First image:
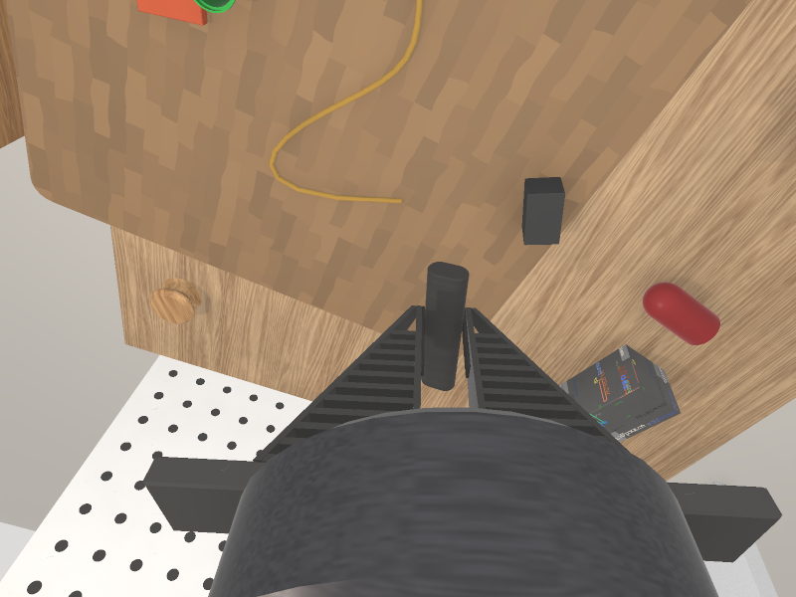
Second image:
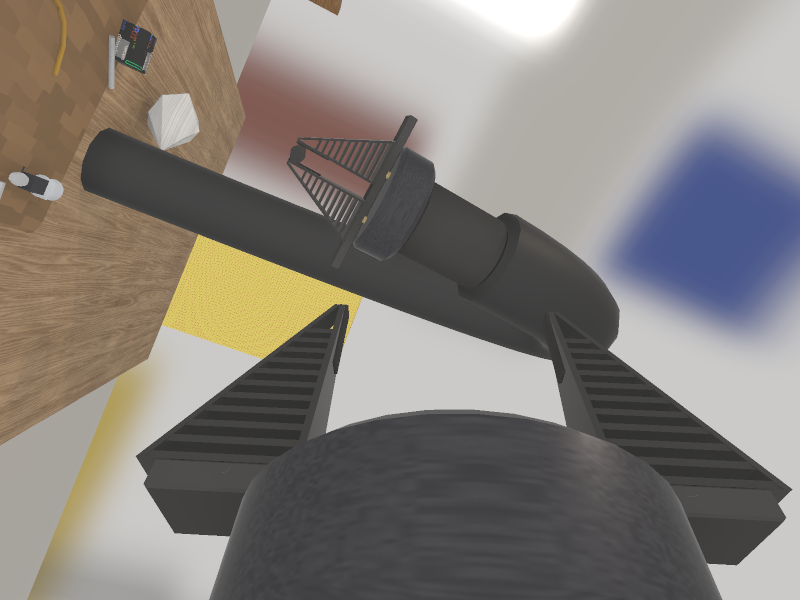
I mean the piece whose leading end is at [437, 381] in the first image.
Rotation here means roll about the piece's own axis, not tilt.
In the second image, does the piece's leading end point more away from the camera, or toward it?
Toward

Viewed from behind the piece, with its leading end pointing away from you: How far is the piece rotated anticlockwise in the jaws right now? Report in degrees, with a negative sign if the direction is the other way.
-19
